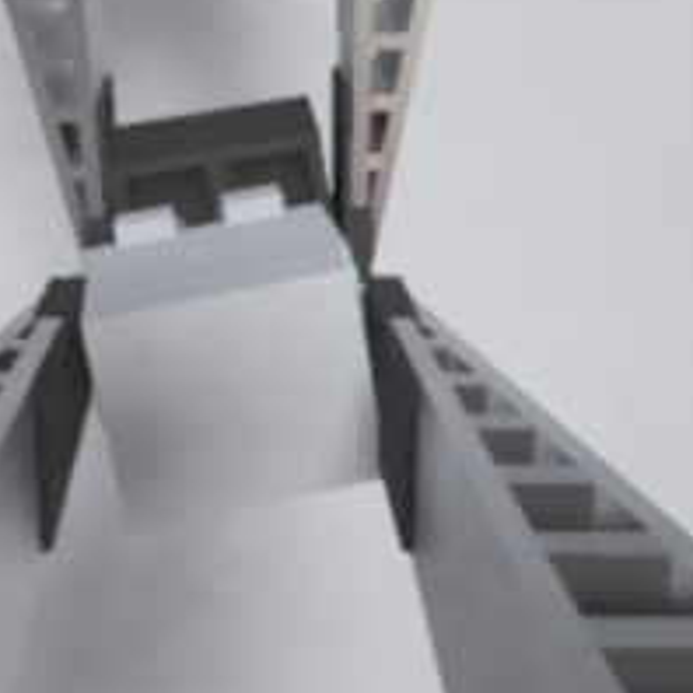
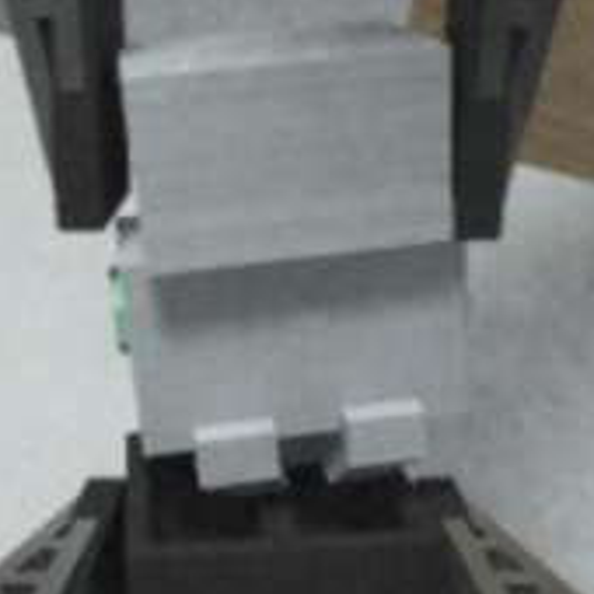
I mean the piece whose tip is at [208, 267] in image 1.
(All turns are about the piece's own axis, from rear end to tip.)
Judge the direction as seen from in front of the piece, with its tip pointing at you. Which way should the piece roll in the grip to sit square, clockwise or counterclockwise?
Counterclockwise

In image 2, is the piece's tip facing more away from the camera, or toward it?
Away
